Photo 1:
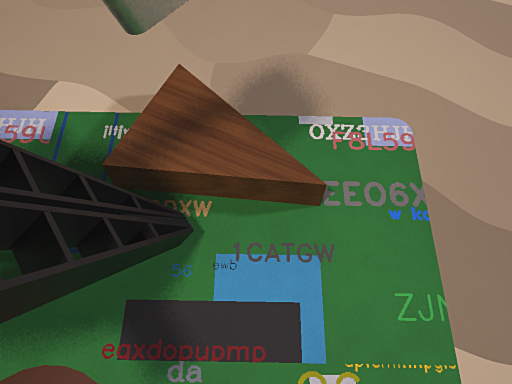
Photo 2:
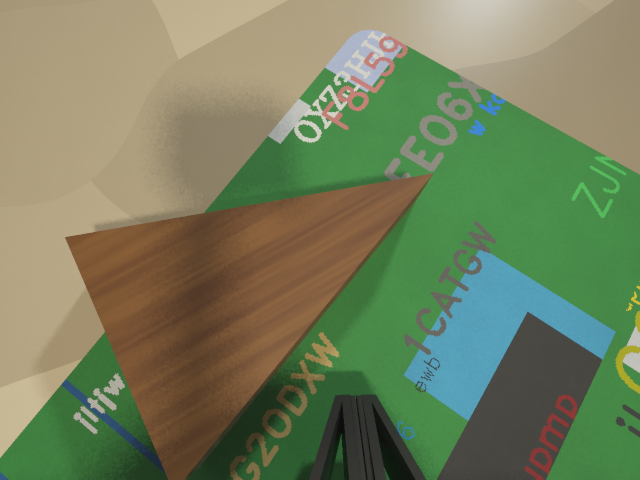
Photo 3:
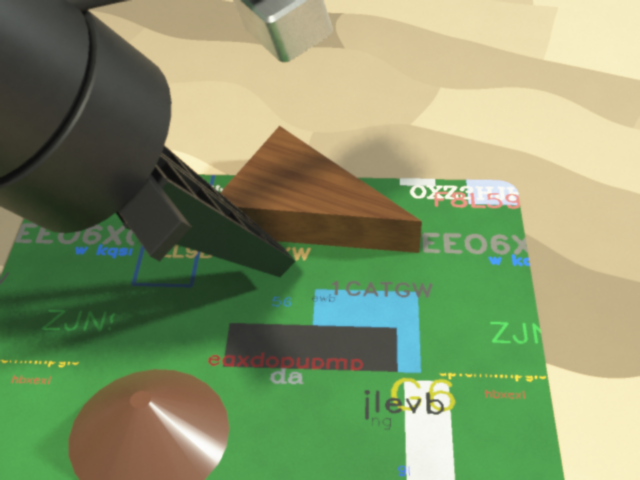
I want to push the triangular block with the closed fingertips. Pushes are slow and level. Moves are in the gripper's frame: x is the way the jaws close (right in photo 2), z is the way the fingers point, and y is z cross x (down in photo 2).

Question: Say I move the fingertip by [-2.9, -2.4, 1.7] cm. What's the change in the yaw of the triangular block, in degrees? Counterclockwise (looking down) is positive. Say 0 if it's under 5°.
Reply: 0
